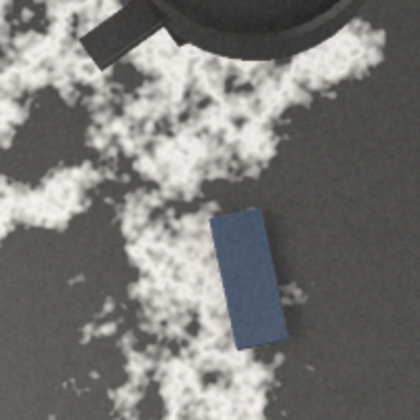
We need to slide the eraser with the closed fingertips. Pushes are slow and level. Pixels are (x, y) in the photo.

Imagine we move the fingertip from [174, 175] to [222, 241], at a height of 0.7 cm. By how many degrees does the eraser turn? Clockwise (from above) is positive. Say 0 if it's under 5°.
0
